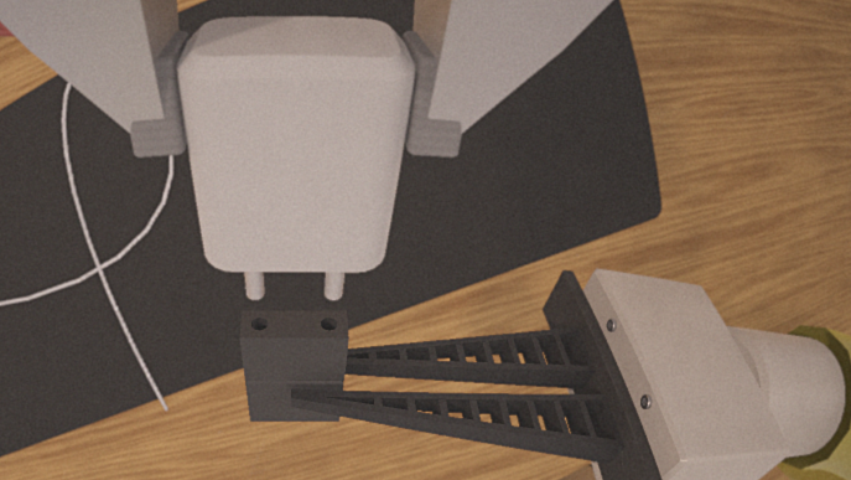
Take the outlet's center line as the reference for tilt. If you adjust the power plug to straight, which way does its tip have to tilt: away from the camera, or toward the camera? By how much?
Toward the camera, 5 degrees
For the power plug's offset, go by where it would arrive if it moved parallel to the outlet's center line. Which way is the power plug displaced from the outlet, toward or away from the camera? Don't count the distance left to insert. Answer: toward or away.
toward
